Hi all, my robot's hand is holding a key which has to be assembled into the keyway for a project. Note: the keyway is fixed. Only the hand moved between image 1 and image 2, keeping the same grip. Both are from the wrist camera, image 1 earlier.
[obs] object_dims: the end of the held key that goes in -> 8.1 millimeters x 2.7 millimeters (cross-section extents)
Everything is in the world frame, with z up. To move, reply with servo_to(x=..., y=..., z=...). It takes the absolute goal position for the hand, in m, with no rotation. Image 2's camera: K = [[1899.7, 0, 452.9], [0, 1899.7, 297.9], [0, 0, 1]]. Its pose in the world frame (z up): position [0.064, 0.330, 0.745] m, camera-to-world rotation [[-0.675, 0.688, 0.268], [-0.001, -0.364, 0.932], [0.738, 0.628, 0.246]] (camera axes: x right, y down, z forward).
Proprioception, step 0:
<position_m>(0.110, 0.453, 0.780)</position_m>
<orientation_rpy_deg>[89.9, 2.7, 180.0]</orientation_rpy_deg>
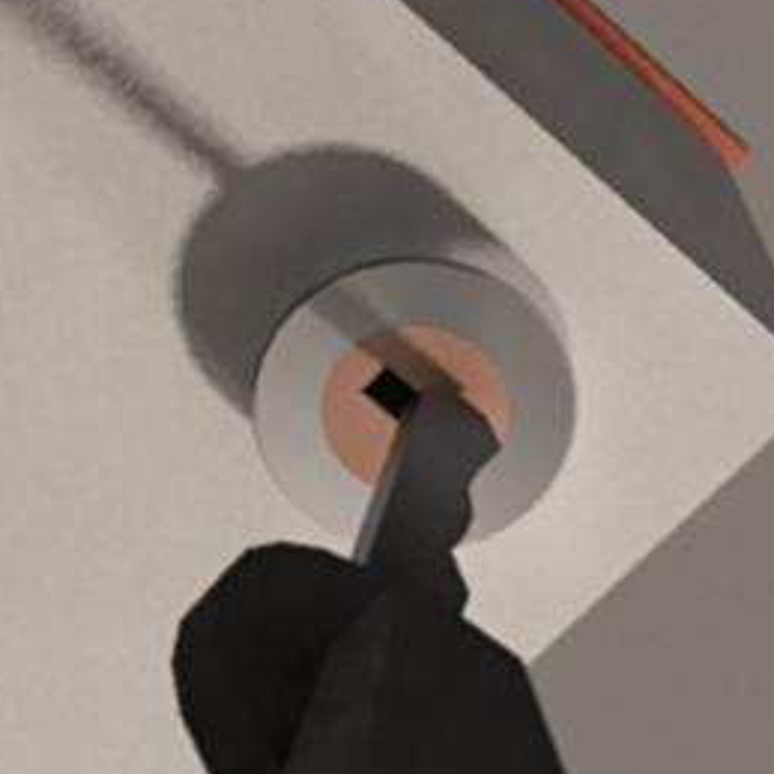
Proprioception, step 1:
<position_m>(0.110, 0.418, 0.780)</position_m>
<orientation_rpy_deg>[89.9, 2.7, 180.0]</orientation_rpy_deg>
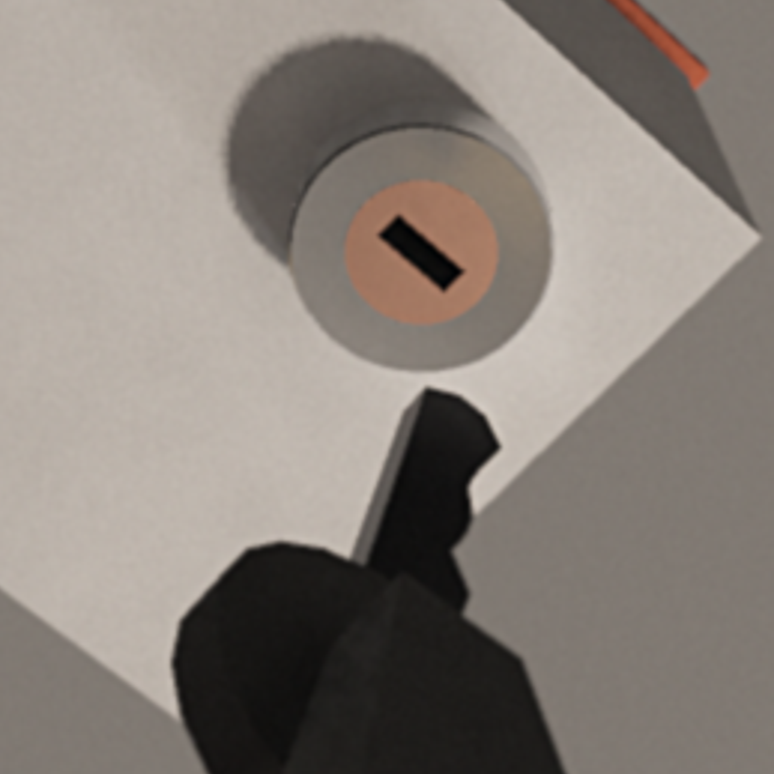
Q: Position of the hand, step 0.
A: (0.110, 0.453, 0.780)
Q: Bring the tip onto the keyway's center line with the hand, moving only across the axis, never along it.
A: servo_to(x=0.113, y=0.418, z=0.778)
